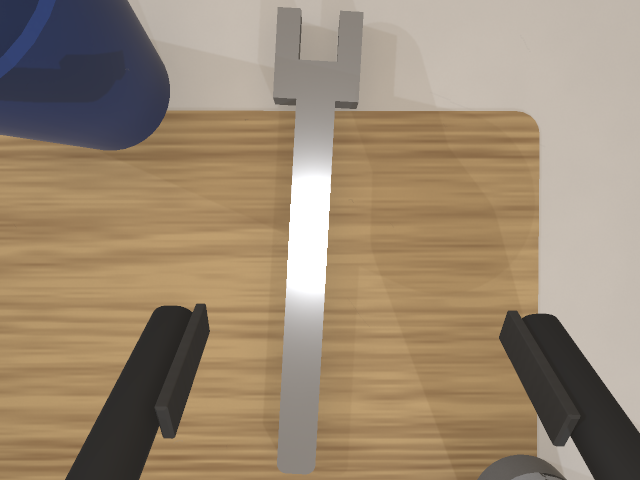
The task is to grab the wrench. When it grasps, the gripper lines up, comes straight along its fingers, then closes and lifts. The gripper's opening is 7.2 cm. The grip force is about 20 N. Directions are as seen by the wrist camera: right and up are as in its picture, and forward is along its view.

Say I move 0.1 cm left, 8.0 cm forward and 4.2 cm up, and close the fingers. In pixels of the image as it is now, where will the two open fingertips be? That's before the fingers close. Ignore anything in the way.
(255, 187) and (419, 191)

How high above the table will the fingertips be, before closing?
1.3 cm

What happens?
The fingers miss it, and close on air.
